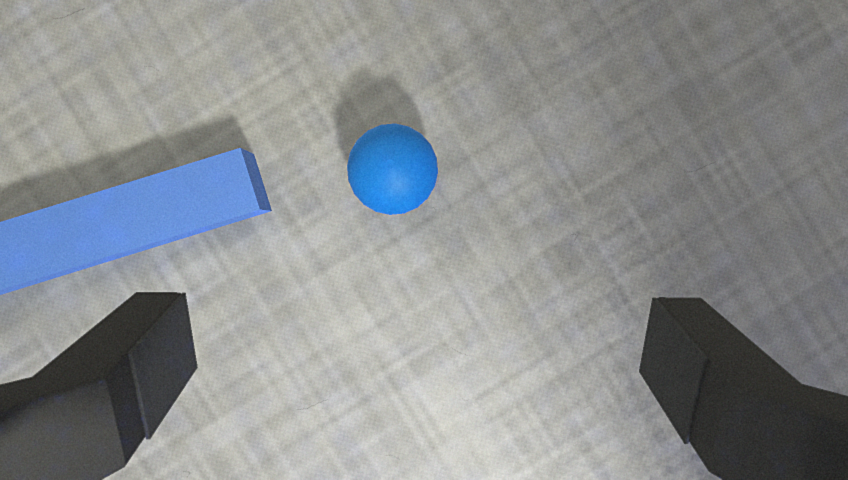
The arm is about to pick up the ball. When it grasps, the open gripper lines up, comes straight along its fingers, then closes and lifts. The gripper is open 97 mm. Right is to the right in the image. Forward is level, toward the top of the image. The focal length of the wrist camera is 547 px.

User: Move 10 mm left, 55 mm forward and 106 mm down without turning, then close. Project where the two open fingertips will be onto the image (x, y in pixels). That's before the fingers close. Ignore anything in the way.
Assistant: (276, 148) and (515, 150)

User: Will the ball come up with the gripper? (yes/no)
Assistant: yes

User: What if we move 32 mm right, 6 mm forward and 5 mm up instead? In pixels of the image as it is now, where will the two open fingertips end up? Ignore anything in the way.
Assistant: (339, 308) and (810, 312)

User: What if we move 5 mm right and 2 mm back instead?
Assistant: (217, 338) and (670, 343)

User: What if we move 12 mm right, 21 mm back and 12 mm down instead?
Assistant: (265, 408) and (673, 412)

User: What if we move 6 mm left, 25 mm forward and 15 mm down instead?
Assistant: (193, 213) and (595, 218)
